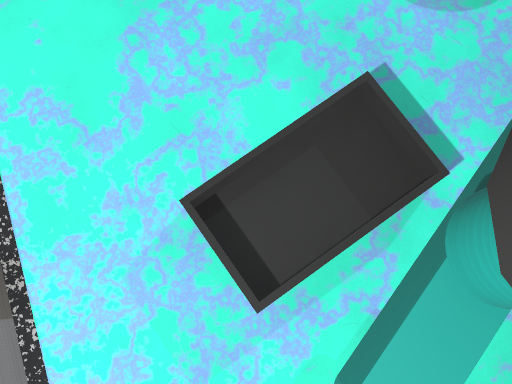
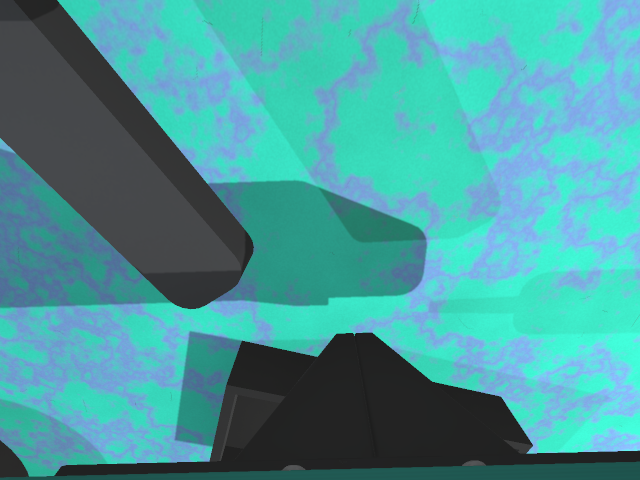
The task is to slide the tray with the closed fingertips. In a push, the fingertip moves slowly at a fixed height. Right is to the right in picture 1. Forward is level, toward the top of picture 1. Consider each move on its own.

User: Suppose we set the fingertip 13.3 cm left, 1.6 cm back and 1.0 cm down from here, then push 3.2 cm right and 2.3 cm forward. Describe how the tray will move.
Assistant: It slides along with almost no turn.

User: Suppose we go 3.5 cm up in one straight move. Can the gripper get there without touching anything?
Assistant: Yes

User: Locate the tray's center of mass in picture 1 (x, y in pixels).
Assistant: (312, 192)

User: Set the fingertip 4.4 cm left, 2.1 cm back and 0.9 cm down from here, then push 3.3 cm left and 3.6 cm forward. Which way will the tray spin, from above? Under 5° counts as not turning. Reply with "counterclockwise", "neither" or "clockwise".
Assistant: clockwise

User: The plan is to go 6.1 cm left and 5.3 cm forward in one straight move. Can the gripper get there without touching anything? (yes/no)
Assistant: no

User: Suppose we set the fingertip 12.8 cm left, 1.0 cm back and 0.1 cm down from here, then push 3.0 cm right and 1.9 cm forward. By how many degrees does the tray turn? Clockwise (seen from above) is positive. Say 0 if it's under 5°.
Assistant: 0
